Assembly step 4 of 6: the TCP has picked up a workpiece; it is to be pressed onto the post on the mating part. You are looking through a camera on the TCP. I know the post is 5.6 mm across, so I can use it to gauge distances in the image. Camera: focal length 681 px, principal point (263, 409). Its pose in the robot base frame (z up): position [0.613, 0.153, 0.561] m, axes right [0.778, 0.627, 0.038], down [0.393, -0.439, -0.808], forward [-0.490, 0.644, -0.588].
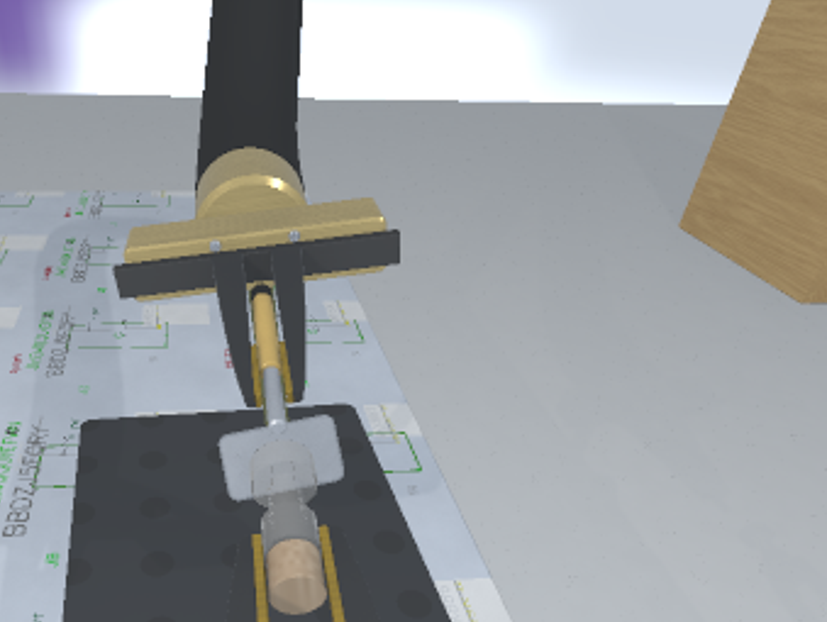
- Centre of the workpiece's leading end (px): (281, 464)

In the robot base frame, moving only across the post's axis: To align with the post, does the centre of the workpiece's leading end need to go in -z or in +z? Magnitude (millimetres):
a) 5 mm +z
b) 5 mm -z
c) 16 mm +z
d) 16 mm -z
b
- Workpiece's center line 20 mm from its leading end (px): (288, 518)
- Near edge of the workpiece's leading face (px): (278, 439)
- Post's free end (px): (278, 428)
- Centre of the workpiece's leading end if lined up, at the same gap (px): (284, 479)

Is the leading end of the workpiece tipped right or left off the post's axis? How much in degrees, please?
0°
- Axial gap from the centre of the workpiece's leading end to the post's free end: 22 mm

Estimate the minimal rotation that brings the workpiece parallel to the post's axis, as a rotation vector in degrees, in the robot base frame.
[0, 0, 0]
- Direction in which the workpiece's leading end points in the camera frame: [-0.06, -0.59, 0.81]
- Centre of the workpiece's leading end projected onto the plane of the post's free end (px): (275, 414)

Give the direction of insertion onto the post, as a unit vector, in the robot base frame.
[-0.67, 0.74, 0.00]

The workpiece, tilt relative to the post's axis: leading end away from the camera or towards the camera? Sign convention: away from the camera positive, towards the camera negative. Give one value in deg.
0

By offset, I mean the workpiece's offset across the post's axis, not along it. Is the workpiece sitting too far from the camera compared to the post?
No

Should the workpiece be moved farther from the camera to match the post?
Yes
